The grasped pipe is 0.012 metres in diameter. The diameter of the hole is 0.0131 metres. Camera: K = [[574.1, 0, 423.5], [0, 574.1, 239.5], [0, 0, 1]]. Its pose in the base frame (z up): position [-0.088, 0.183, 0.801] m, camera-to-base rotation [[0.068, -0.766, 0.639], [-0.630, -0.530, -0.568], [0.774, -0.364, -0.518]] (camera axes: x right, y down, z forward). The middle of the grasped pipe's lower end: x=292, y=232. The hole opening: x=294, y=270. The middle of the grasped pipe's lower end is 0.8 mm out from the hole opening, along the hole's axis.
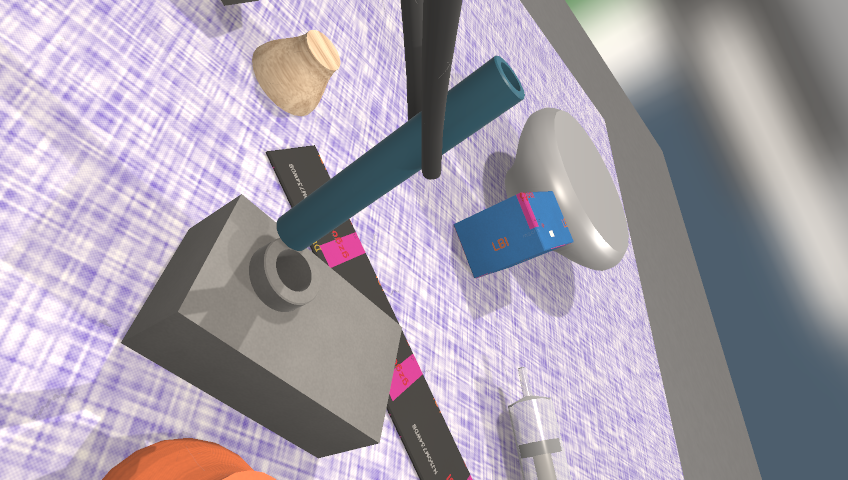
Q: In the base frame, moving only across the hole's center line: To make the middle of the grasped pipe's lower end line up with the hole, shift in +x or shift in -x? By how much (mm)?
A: 11 mm -x

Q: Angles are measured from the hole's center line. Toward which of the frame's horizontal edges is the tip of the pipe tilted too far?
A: Toward the bottom edge

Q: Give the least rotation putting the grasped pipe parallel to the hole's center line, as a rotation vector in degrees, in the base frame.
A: [2, -6, 0]

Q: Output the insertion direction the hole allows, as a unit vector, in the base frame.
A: [0.00, 0.00, -1.00]

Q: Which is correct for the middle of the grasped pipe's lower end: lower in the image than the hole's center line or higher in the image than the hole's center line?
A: higher

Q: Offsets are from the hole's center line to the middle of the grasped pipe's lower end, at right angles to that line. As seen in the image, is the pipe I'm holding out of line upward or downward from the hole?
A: upward

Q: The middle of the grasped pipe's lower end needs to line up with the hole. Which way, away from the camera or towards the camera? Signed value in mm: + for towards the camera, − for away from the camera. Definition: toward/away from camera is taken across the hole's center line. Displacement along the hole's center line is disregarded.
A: +6

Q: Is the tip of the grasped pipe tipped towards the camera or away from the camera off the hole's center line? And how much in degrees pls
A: 3° towards

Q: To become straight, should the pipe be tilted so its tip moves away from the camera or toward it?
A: It should be tilted so its tip moves away from the camera.
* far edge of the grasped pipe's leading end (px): x=304, y=227
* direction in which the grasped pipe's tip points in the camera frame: [-0.75, 0.46, 0.47]
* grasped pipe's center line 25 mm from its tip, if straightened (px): x=352, y=199
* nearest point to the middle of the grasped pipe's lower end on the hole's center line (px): x=296, y=269
